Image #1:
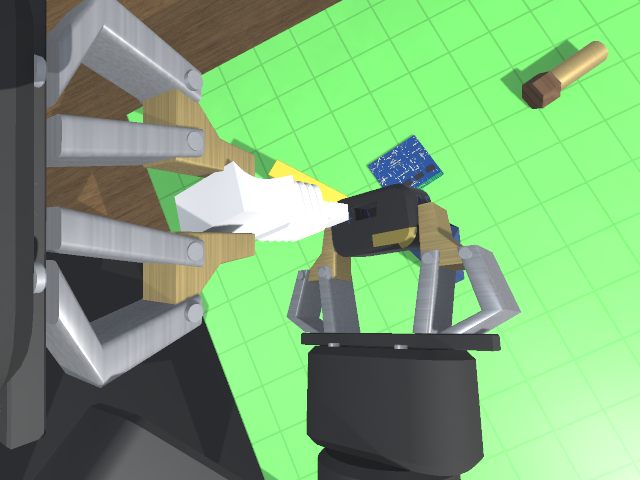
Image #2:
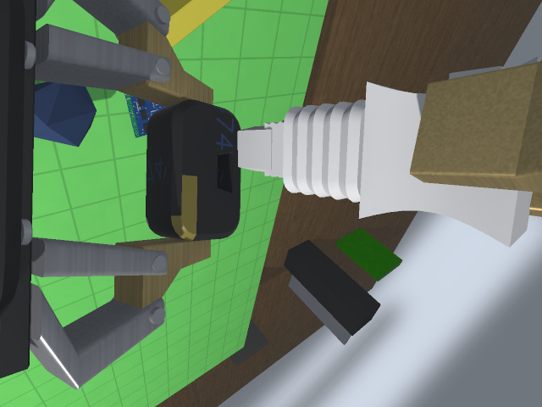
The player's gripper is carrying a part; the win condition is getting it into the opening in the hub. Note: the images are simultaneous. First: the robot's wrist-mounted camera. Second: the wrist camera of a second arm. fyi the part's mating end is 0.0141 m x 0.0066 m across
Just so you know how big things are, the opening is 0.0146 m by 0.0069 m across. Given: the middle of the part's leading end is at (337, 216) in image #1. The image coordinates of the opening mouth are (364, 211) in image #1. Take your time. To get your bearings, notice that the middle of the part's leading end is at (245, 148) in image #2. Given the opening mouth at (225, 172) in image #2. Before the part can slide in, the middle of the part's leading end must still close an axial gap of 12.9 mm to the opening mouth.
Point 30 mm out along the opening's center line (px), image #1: (321, 205)
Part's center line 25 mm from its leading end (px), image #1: (303, 213)
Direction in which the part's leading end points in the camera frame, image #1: [0.56, 0.00, 0.83]
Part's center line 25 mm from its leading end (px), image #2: (306, 150)
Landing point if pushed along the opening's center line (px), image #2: (220, 153)
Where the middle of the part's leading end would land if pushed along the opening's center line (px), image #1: (354, 218)

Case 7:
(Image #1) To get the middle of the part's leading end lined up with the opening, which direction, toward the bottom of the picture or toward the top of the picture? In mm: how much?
4.1 mm up

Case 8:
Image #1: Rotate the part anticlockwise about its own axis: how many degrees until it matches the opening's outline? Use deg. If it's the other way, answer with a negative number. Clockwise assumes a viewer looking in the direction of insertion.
-8

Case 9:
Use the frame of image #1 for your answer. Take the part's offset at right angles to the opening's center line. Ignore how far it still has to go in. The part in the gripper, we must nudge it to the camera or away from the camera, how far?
To the camera, 5.4 mm.

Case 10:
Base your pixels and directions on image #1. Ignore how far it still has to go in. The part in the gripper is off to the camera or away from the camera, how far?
Away from the camera, 5.4 mm.

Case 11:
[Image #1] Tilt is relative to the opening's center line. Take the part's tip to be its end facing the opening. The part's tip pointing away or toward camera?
away

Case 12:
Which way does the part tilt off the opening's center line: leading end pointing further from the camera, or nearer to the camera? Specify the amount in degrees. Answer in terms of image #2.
4° further

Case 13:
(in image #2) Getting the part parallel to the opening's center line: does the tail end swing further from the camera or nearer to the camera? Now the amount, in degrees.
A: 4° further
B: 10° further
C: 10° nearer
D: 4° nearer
A
